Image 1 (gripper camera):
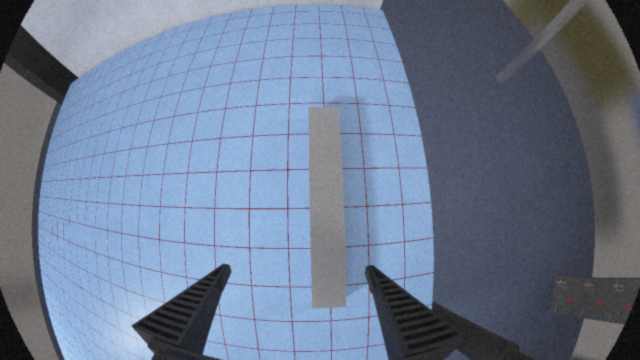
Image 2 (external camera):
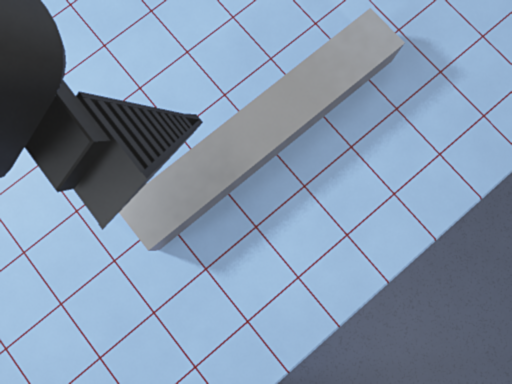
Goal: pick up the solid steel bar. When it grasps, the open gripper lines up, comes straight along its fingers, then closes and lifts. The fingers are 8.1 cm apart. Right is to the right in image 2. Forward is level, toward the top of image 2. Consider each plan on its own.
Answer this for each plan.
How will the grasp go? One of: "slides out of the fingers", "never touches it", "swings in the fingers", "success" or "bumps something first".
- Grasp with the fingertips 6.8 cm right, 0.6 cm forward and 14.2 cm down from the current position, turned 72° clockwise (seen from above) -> bumps something first
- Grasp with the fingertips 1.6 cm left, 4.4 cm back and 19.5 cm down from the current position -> bumps something first
